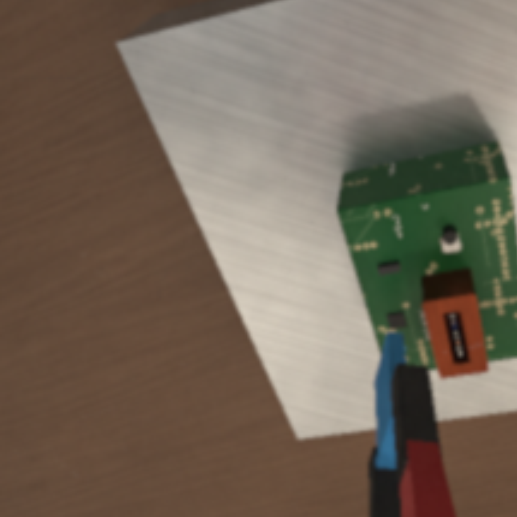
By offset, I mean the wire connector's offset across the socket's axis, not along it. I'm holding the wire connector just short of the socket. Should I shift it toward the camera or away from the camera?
I should shift it toward the camera.

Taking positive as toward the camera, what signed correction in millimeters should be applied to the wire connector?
+1.5 mm

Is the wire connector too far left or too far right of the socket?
left

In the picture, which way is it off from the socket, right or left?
left

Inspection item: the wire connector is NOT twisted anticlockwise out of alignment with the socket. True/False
True

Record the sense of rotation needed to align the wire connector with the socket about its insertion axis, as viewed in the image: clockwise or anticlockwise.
anticlockwise

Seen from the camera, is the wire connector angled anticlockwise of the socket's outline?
No
